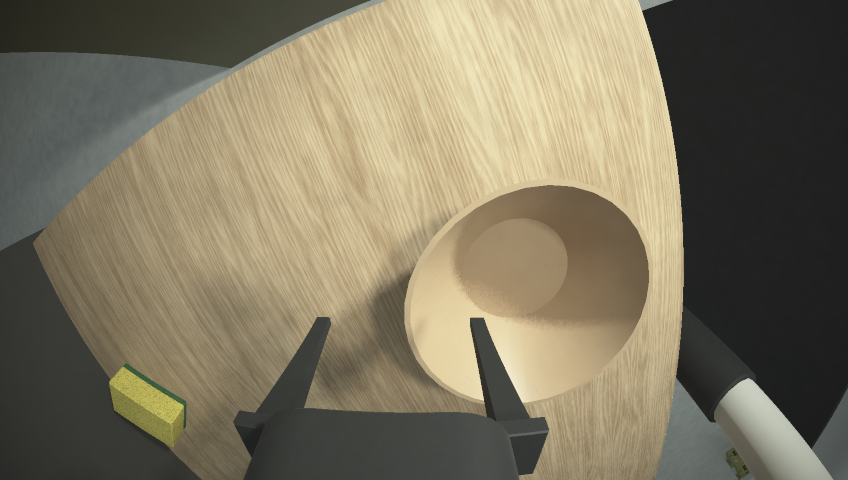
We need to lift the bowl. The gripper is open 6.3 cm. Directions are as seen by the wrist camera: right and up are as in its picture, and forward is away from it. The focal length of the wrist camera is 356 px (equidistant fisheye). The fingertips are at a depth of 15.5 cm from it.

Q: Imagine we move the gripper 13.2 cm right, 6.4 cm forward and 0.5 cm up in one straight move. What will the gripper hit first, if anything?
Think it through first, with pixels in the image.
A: Path of the gripper's tip: (399, 321) to (602, 286)
Height above the table: 10.2 cm to 4.1 cm
After 12.4 cm, a finger hits the bowl at (631, 286).
Answer: The bowl

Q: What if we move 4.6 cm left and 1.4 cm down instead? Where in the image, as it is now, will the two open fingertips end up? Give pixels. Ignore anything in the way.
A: (244, 342) and (367, 349)

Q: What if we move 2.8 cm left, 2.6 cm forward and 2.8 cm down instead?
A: (297, 357) and (410, 361)
